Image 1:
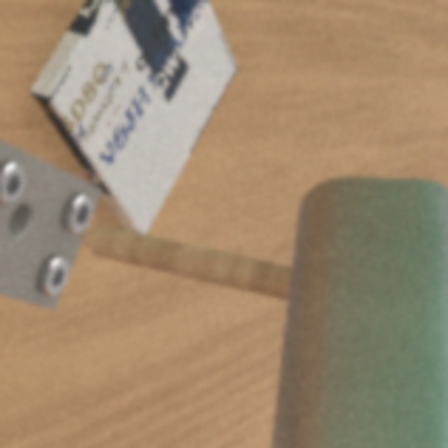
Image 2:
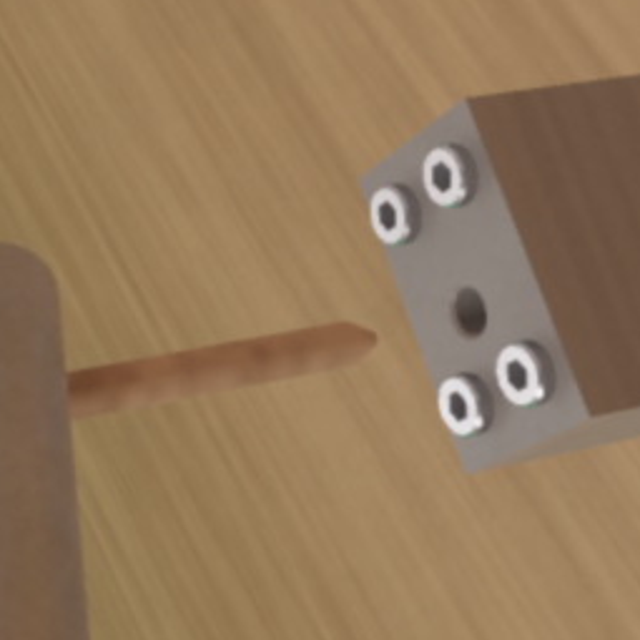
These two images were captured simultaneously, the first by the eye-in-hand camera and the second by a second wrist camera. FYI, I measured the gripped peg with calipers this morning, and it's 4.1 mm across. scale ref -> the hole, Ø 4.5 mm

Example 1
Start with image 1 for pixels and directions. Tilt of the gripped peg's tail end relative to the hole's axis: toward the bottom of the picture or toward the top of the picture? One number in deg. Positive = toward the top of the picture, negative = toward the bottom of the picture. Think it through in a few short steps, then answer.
Leading end at (82, 236)
20 mm back along its center line: (222, 268)
If it were straight, that would be at (216, 284)
The difference has a component of 17.3 px toward the top of the picture
At about 8.16 px/mm, that's 17.3 / 8.16 = 2.1 mm
Its tail end leans asin(2.1 / 20) = 6° that way, so its leading end points toward the bottom of the picture
Answer: 6

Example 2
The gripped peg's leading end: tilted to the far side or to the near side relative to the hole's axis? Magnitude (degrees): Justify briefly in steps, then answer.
Leading end at (82, 236)
20 mm back along its center line: (222, 268)
If it were straight, that would be at (216, 284)
The difference has a component of 1.5 px to the far side
At about 3.35 px/mm, that's 1.5 / 3.35 = 0.4 mm
Its tail end leans asin(0.4 / 20) = 1° that way, so its leading end points to the near side
Answer: near side, 1°

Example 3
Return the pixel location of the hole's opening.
(21, 220)

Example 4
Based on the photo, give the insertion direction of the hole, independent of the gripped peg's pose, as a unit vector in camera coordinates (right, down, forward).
[-0.89, -0.26, 0.38]

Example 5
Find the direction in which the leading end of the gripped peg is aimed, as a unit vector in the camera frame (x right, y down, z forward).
[-0.92, -0.17, 0.34]

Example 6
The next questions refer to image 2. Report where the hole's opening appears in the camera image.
(467, 311)

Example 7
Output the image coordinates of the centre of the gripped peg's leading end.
(374, 338)

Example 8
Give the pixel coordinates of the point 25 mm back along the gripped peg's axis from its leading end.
(113, 388)

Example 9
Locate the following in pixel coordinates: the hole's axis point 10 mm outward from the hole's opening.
(375, 328)

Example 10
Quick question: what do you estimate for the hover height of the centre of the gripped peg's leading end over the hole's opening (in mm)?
9.9 mm

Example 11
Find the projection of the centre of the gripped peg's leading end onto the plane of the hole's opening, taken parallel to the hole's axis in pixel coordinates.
(465, 321)

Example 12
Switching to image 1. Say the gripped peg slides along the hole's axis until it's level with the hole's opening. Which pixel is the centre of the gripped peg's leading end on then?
(20, 214)
